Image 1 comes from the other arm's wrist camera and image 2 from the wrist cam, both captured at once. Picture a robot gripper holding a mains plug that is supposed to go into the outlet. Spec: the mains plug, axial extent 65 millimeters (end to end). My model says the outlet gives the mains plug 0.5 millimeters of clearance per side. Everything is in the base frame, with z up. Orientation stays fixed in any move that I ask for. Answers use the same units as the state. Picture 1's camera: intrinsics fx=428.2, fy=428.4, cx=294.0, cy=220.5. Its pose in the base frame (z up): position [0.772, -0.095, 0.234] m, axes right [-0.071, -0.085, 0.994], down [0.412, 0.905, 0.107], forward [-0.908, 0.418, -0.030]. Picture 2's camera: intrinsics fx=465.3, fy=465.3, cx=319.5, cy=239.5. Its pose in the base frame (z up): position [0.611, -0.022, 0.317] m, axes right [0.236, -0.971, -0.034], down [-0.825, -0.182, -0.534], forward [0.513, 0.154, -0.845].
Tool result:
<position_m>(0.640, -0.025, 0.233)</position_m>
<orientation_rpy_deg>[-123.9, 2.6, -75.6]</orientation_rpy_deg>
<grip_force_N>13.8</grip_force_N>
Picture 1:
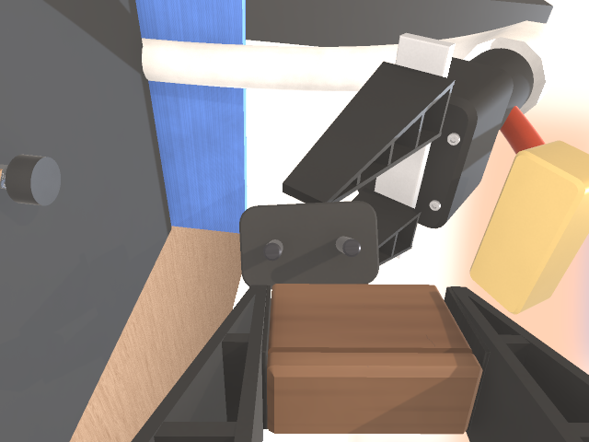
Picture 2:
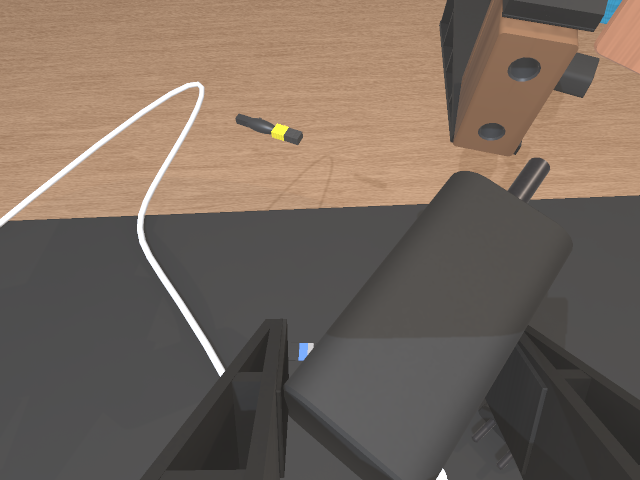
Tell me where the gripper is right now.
(0.640, -0.025, 0.233)
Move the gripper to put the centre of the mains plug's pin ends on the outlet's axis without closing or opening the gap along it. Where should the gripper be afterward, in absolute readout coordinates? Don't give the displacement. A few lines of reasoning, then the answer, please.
Now at (0.640, -0.025, 0.233)
Move by (-0.001, 0.006, 0.008)
x: 0.640 - 0.001 = 0.639
y: -0.025 + 0.006 = -0.019
z: 0.233 + 0.008 = 0.241
Answer: (0.639, -0.019, 0.241)
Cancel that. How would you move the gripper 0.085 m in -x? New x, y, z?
(0.555, -0.025, 0.233)
